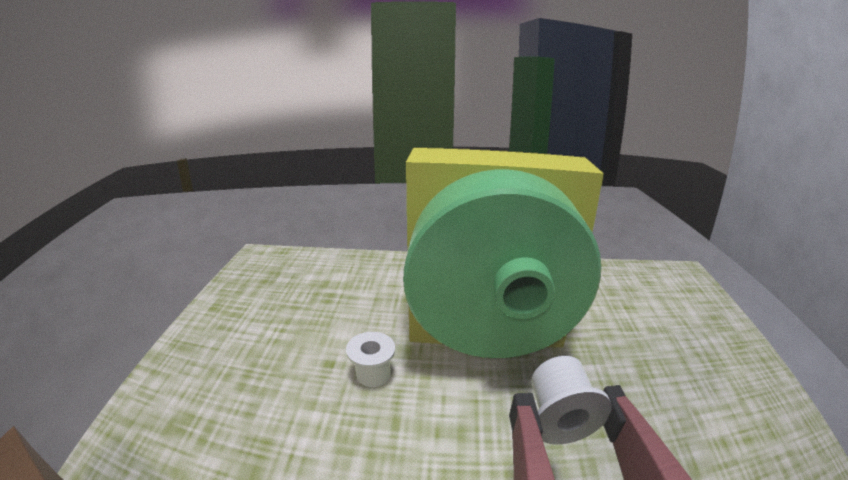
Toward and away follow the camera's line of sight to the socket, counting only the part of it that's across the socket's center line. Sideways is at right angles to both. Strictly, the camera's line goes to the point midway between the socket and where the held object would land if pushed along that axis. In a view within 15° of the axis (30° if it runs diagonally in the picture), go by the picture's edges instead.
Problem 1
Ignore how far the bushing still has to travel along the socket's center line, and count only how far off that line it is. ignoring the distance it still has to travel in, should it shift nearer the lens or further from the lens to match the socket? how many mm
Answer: nearer the lens, 7.9 mm
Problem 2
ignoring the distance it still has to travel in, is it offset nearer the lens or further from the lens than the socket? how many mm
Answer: further from the lens, 7.9 mm
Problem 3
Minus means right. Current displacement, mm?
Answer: -5.0 mm
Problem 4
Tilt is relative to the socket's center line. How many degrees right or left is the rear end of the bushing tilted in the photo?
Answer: 5° right.
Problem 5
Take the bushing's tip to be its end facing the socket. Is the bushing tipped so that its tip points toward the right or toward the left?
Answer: Its tip points toward the left.
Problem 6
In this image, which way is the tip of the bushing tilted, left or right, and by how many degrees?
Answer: Left, 5 degrees
